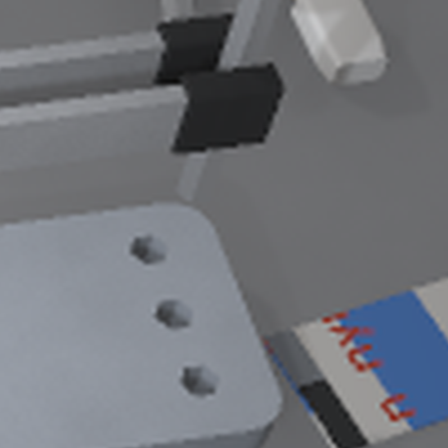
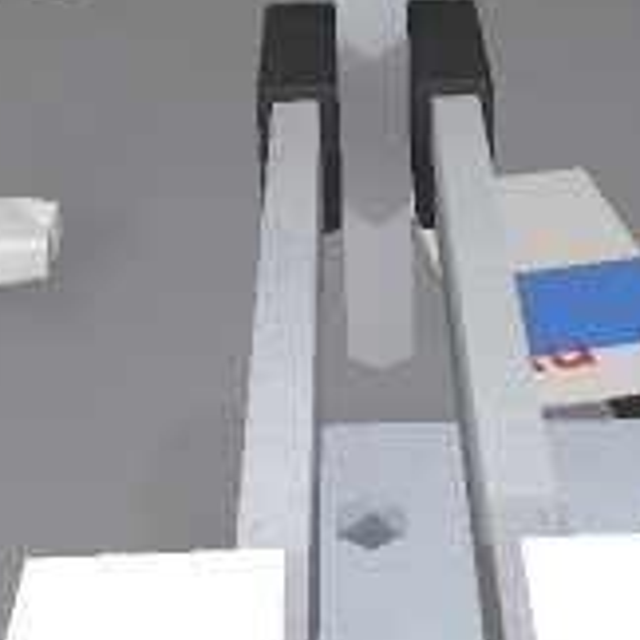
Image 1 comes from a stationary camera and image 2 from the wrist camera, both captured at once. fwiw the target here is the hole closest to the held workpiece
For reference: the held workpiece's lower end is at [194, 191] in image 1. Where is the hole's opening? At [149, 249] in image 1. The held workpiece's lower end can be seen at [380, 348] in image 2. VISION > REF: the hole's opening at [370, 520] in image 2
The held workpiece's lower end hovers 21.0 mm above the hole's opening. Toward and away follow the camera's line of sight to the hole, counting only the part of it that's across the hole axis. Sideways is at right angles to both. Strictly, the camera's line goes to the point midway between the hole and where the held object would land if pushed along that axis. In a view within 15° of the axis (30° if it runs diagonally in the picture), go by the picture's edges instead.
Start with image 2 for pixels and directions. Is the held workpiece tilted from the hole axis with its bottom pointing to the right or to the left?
Right
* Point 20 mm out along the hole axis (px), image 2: [371, 383]
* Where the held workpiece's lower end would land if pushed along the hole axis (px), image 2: [380, 490]
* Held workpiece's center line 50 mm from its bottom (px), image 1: [251, 25]
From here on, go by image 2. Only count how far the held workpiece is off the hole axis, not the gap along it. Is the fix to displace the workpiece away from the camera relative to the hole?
No
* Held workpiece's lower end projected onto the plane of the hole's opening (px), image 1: [171, 251]
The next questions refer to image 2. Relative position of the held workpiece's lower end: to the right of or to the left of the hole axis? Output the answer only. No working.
Right
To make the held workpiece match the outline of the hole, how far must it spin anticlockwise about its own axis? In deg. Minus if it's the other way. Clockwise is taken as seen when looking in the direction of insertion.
0
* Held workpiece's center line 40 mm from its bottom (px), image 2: [372, 44]
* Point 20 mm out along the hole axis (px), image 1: [170, 192]
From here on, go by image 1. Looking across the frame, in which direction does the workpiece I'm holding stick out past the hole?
To the right.
